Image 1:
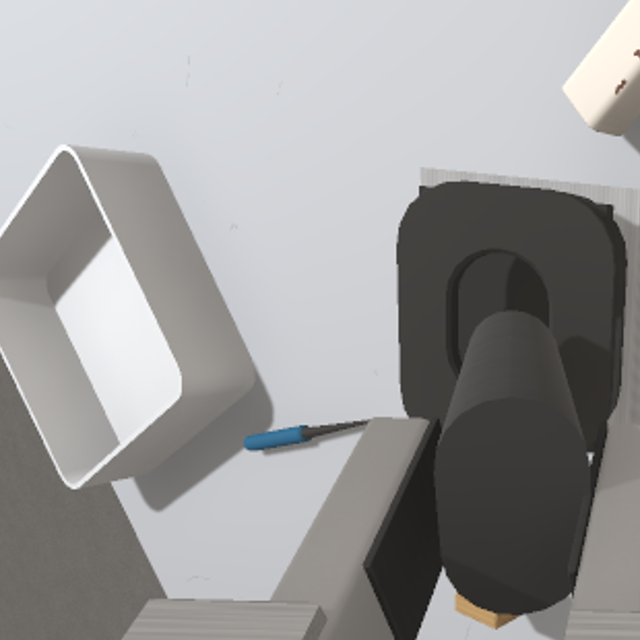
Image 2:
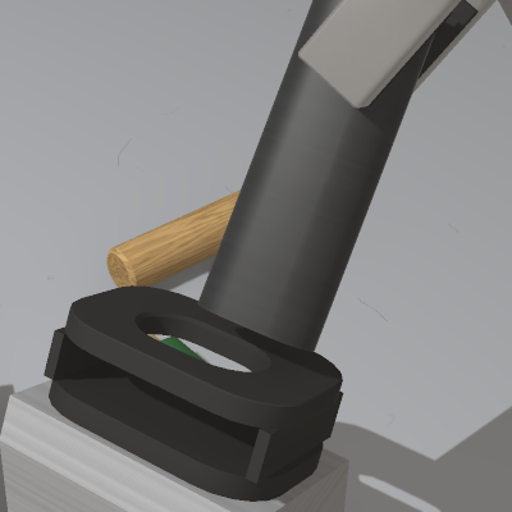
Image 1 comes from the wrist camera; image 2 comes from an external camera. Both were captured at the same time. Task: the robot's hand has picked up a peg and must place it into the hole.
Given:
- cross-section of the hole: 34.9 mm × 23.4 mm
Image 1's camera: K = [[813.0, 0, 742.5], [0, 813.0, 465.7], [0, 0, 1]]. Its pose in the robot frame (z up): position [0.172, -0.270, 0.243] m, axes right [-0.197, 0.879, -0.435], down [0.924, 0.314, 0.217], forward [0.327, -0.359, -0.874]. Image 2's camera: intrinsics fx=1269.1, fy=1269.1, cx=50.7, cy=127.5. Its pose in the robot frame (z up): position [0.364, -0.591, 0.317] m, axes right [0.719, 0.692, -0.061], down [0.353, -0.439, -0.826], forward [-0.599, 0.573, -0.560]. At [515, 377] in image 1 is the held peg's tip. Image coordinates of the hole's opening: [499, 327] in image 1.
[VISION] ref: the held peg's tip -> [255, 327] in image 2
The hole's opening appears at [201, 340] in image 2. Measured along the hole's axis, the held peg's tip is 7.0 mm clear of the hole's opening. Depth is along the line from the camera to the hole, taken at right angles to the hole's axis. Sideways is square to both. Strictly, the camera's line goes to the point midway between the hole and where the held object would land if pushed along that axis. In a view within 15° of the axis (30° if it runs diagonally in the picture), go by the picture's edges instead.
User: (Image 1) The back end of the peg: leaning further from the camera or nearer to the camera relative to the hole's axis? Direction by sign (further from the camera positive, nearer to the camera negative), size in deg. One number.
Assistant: -11

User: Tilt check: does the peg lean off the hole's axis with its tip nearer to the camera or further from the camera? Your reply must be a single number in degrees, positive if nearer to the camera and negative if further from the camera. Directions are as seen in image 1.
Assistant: -11

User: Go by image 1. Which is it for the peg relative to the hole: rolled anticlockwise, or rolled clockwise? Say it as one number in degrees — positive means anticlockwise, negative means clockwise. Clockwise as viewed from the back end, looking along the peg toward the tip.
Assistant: 4
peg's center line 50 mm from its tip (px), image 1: [515, 433]
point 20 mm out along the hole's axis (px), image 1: [475, 338]
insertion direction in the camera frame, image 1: [-0.03, -0.29, 0.96]
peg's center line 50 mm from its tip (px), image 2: [325, 142]
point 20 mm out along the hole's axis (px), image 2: [221, 267]
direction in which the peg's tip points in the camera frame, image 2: [-0.35, 0.94, 0.01]
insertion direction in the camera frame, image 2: [-0.22, 0.95, 0.20]
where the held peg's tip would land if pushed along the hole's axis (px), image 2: [248, 352]
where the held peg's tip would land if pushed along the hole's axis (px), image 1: [522, 372]
